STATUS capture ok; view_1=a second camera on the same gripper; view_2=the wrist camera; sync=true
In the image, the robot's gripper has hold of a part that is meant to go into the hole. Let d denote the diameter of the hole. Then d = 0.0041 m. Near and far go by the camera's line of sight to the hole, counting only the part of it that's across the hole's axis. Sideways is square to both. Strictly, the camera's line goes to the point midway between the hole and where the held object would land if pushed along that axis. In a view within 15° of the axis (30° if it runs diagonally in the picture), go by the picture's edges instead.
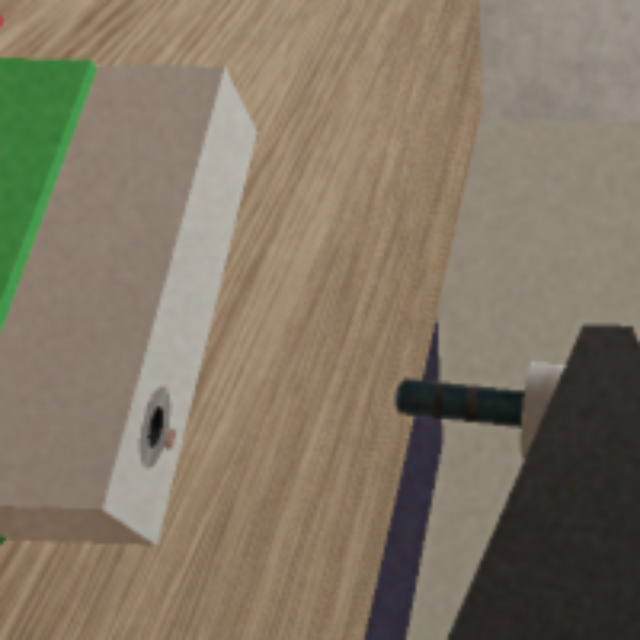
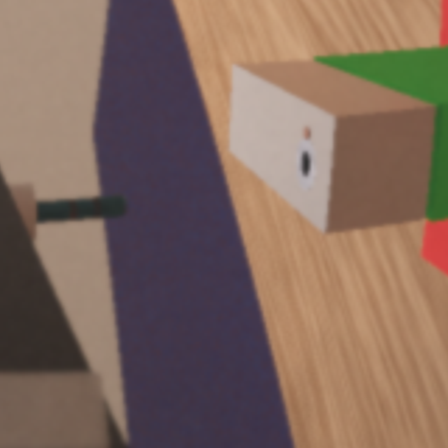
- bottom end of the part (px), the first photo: x=398, y=395
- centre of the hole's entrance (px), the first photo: x=155, y=426
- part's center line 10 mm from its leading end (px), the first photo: x=490, y=405
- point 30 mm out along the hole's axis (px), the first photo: x=426, y=435
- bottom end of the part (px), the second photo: x=125, y=205
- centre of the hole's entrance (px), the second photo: x=305, y=163
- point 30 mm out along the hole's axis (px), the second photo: x=112, y=175
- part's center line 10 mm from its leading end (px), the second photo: x=59, y=210
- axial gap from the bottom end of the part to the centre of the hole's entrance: 27 mm
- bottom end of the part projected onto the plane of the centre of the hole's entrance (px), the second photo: x=297, y=193
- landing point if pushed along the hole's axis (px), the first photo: x=145, y=388
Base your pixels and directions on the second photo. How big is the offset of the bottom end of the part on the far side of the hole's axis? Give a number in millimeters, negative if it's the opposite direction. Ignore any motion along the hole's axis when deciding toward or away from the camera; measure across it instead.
+4
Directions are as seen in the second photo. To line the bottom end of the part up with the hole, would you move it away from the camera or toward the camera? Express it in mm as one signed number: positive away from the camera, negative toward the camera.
-4
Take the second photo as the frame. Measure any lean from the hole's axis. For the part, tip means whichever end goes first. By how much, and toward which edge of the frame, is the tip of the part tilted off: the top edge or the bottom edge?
3° toward the top edge
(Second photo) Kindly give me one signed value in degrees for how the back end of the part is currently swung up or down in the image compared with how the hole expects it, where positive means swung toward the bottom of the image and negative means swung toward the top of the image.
+3°
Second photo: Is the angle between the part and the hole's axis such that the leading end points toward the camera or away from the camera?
away
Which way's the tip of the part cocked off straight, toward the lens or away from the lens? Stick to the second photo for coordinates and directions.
Away
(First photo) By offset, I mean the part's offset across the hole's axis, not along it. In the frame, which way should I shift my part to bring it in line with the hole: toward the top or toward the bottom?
bottom
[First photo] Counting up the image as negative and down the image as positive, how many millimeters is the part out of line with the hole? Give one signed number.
-4 mm
